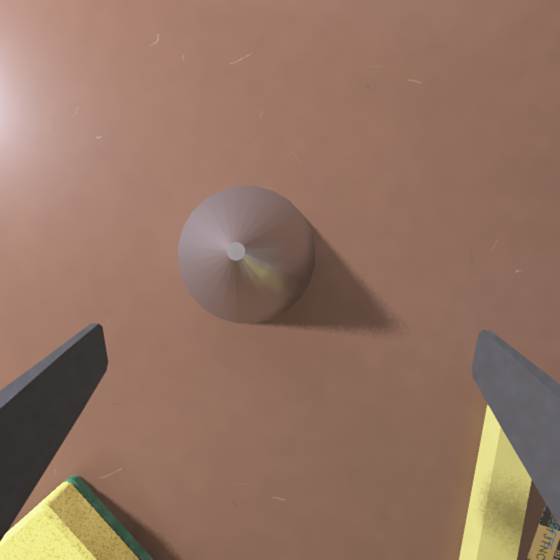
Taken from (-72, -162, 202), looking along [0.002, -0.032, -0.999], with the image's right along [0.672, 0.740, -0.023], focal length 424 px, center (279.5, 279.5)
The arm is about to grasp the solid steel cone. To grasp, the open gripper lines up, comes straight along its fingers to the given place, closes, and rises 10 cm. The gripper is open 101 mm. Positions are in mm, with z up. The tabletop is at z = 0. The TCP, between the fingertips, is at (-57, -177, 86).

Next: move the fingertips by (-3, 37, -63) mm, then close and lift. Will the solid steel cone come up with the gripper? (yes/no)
no

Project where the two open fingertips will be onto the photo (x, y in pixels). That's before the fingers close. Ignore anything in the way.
(229, 253) and (471, 257)

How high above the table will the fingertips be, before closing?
23 mm
